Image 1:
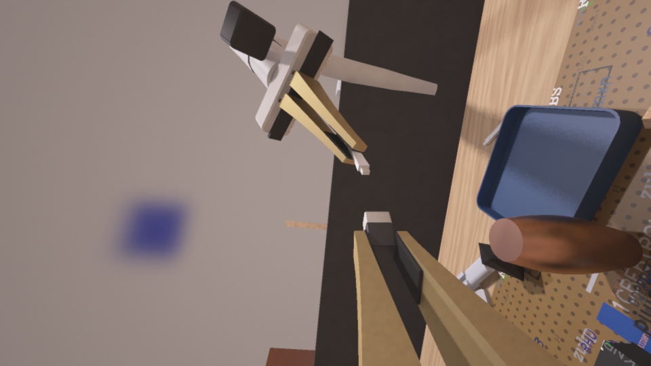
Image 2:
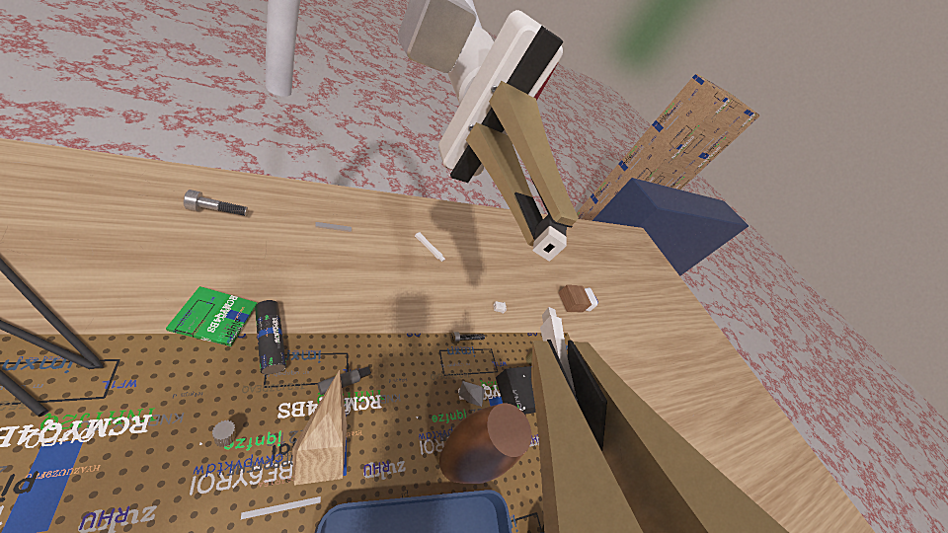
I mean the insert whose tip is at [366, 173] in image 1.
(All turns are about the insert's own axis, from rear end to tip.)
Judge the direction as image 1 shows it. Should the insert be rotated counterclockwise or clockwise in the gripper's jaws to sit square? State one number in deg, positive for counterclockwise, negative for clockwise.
-26
